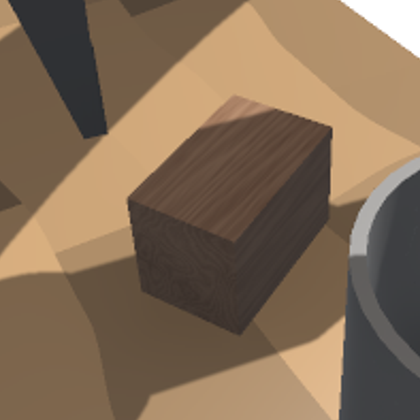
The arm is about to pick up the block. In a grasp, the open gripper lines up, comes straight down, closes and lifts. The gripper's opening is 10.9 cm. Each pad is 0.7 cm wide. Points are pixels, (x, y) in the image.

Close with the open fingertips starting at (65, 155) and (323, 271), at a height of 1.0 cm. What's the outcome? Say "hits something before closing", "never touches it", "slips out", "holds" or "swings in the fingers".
holds
